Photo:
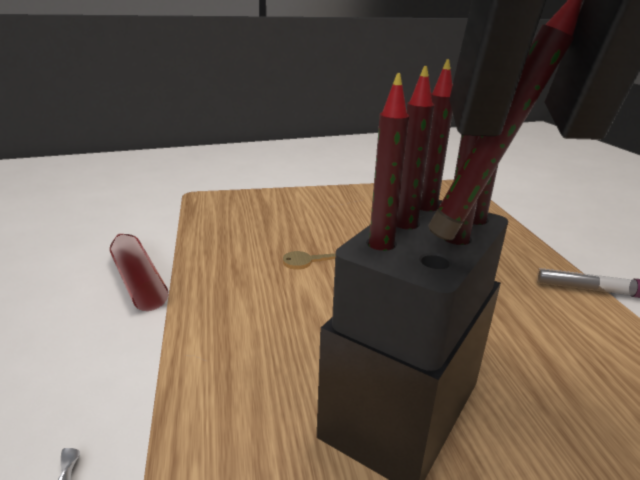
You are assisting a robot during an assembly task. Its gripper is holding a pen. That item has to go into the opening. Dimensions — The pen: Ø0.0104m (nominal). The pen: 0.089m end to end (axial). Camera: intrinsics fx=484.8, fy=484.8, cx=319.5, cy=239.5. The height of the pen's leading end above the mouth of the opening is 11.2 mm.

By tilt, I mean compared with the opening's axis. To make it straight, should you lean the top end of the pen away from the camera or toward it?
toward
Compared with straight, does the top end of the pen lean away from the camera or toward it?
away
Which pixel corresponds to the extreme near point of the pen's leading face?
[439, 237]
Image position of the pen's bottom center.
[439, 233]
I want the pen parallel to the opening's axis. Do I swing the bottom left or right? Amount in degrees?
Right, 20°
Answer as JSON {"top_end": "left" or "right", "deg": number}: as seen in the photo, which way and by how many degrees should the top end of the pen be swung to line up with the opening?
{"top_end": "left", "deg": 20}
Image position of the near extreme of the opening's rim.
[434, 267]
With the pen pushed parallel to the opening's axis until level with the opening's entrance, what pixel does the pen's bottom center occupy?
[435, 259]
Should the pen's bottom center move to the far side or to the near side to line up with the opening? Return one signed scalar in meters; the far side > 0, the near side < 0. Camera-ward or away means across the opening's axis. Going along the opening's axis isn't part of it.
-0.0008
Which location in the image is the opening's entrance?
[435, 260]
